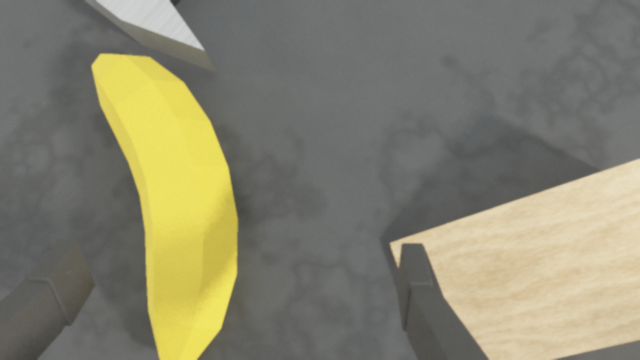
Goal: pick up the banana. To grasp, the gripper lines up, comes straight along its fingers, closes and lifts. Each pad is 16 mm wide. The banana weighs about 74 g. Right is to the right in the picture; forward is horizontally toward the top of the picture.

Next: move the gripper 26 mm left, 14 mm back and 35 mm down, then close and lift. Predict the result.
It's held firmly, and lifts cleanly.

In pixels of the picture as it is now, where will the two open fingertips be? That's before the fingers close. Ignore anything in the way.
[63, 302] and [314, 305]

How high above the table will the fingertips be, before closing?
10 mm

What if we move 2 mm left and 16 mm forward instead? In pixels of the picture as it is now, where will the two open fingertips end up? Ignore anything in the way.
[87, 210] and [390, 212]

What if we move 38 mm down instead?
[138, 265] and [383, 268]

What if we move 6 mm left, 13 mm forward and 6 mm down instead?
[84, 223] and [376, 225]
